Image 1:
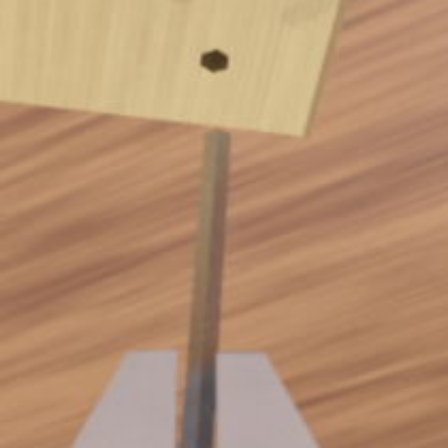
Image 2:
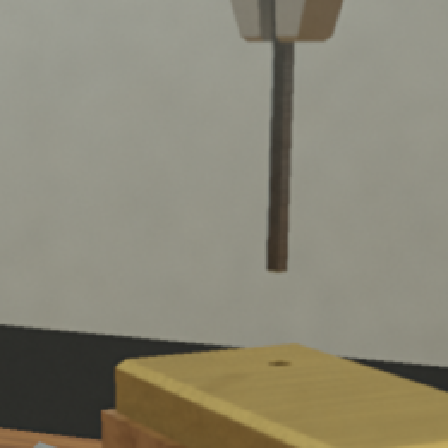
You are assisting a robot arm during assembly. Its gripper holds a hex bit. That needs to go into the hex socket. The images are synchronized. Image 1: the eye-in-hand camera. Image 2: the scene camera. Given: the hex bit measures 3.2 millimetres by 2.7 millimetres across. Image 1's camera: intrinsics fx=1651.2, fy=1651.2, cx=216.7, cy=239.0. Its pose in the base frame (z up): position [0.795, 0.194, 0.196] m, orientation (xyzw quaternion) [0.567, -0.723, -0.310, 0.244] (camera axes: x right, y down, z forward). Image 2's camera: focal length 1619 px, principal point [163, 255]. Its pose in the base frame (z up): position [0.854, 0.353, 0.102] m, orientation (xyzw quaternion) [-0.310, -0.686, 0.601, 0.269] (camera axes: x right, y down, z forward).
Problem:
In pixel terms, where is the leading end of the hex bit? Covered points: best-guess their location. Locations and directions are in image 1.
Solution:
[217, 138]
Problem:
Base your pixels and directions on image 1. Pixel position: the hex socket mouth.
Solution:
[214, 61]
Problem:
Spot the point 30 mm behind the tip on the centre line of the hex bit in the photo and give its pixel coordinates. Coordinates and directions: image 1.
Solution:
[202, 362]
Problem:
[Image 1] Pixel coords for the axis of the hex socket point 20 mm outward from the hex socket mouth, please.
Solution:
[214, 191]
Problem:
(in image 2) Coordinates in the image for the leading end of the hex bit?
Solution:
[276, 271]
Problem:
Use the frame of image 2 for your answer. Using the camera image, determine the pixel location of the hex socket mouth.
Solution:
[279, 363]
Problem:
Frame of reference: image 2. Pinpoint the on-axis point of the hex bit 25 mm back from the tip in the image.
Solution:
[282, 84]
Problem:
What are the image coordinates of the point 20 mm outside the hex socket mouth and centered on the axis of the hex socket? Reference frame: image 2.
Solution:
[280, 216]
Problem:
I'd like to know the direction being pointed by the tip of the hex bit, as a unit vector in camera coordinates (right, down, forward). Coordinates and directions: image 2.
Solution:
[-0.02, 0.98, 0.17]
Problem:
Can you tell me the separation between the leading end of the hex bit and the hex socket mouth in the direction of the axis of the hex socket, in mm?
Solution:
12.6 mm
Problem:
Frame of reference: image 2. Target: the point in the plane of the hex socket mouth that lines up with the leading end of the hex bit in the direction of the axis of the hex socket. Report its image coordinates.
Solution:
[276, 363]
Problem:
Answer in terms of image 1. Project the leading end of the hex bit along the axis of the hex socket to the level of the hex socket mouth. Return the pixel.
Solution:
[217, 59]
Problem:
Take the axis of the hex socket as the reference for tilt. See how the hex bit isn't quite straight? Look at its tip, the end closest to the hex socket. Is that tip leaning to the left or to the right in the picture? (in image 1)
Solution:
Right
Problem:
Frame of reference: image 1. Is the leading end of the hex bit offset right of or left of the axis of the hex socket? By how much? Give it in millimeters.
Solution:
right, 0.3 mm
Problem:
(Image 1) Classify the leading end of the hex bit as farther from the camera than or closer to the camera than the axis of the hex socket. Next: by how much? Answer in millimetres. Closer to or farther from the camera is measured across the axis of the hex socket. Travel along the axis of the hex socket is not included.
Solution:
closer, 0.4 mm
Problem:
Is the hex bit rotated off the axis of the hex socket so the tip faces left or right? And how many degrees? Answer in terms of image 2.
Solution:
left, 1 deg
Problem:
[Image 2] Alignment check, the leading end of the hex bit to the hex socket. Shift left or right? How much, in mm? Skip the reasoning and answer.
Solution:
right, 0.5 mm
